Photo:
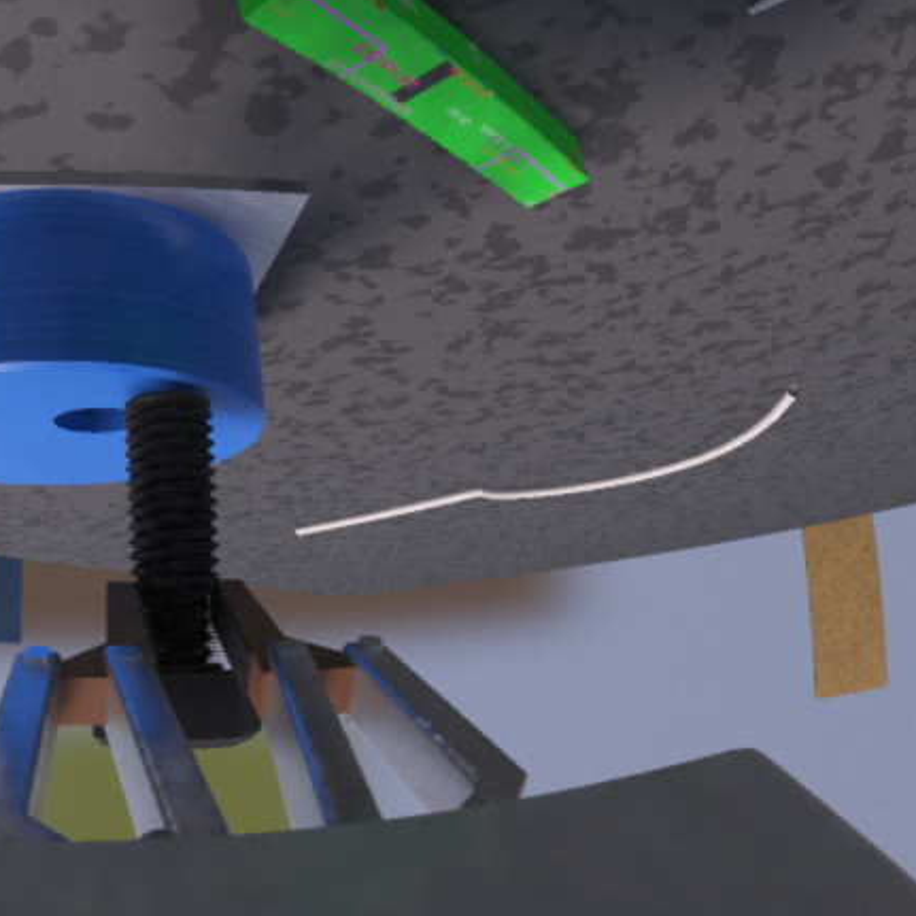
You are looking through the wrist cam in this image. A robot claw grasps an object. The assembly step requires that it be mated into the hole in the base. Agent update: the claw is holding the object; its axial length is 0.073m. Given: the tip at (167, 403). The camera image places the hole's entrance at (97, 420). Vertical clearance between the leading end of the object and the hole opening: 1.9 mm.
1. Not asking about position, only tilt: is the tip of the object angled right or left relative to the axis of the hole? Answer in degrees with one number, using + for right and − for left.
-1
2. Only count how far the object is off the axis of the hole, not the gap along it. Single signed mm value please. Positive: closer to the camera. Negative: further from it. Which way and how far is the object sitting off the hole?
18.5
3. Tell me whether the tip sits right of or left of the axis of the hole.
right
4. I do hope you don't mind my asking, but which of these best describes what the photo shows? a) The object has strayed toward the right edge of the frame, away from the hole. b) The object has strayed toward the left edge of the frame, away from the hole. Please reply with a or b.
a
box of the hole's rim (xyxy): [53, 407, 141, 432]
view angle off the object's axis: 73°
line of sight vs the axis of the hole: 73°
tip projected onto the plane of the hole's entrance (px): (166, 394)
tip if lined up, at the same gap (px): (97, 428)
